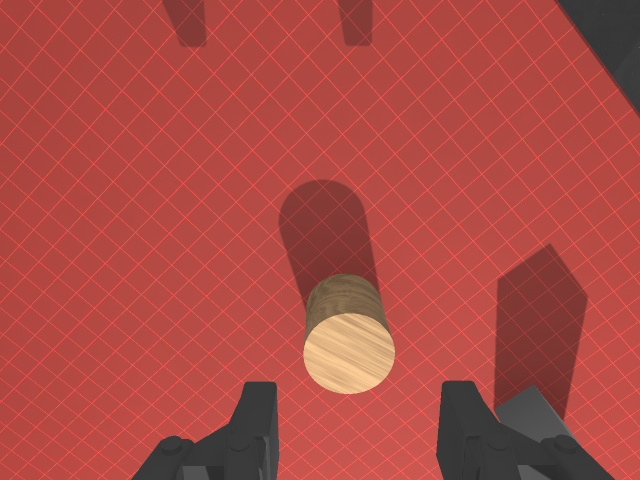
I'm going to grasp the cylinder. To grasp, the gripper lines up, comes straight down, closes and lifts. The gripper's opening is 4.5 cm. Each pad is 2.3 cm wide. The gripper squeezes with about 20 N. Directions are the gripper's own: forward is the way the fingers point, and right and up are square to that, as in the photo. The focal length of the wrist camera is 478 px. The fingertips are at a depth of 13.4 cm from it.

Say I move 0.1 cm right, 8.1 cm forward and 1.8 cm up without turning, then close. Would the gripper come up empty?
Yes

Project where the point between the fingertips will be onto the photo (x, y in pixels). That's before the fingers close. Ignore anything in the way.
[347, 262]

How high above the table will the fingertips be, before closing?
1.9 cm
